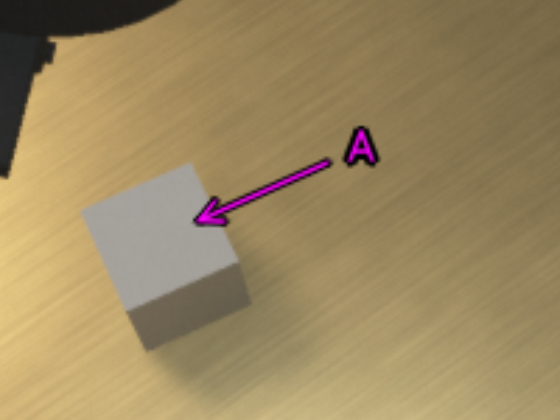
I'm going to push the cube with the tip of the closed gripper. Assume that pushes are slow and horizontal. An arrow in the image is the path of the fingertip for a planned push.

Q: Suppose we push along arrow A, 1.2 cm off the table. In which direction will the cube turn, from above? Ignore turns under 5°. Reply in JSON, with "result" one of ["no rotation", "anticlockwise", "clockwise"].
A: {"result": "anticlockwise"}
